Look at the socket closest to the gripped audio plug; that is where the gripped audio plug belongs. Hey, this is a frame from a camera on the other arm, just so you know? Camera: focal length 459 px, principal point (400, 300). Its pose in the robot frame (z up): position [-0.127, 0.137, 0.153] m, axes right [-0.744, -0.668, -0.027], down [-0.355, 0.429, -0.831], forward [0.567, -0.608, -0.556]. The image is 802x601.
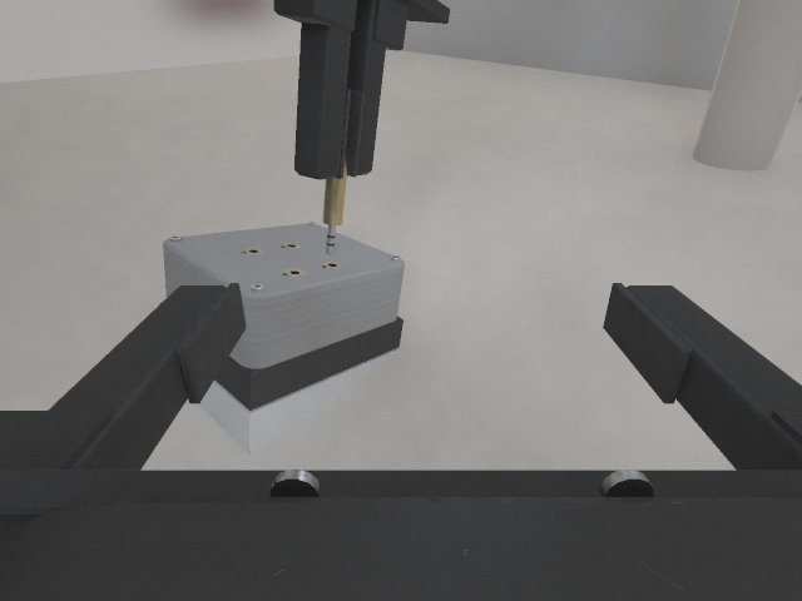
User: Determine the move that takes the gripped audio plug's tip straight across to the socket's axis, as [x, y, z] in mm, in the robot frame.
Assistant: [-1.0, -1.2, -0.3]
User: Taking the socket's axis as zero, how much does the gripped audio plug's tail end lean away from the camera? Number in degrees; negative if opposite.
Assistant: -2
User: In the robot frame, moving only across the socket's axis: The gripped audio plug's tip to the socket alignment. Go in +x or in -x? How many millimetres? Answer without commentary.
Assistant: -x, 1.0 mm
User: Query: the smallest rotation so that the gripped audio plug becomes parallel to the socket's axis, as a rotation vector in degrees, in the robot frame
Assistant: [1, 2, 0]
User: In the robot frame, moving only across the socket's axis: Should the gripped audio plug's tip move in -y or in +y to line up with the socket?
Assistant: -y
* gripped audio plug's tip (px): (329, 254)
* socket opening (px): (332, 265)
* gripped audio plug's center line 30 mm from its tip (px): (335, 184)
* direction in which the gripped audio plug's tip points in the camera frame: [-0.15, 0.90, 0.42]
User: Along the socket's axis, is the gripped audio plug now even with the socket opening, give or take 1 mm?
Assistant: no
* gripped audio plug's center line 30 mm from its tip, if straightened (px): (335, 183)
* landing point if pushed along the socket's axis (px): (328, 264)
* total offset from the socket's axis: 1.6 mm
